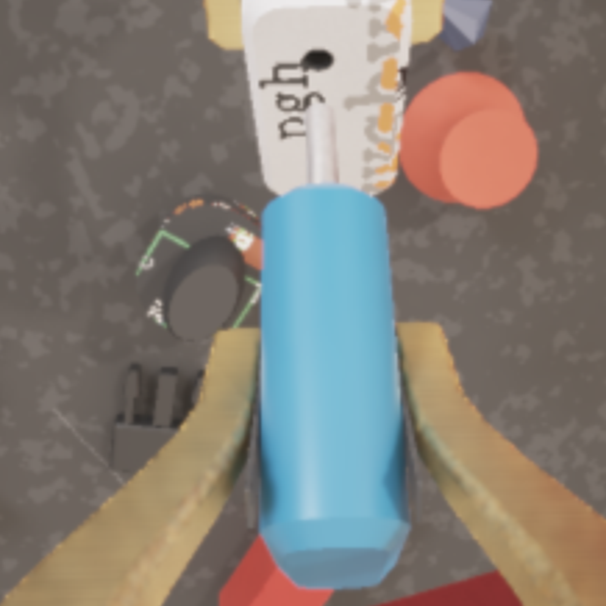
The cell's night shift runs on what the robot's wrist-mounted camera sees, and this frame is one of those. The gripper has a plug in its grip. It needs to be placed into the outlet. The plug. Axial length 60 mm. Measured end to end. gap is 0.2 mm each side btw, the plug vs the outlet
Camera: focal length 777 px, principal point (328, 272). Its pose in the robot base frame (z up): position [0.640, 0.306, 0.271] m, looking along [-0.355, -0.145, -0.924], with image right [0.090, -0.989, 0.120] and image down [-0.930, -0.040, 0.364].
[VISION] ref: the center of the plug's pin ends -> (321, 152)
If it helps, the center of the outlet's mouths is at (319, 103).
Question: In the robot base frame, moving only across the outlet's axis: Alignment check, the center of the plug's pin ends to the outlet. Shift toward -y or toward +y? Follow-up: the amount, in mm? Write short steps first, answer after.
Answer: Move to the right ≈ 0.0 mm, along [0.12, -0.99, 0.10]
Move further from the camera ≈ 0.0 mm, along [-0.75, -0.16, -0.64]
y: 0.0 × -0.99 + 0.0 × -0.16 = 0.0 mm
=> 0.0 mm
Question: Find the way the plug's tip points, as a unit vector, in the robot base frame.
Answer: [0.65, 0.00, -0.76]
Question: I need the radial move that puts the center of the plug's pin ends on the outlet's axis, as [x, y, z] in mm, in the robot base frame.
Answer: [0.0, 0.0, 0.0]
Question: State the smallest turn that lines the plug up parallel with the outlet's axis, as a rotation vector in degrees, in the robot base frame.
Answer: [0, 0, 0]
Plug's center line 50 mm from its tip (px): (333, 483)
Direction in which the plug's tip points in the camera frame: [-0.03, -0.88, 0.47]
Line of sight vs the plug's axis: 53°
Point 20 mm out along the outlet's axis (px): (323, 209)
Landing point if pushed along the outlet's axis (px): (319, 103)
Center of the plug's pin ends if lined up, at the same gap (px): (321, 152)
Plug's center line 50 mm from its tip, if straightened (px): (333, 483)
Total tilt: 0°
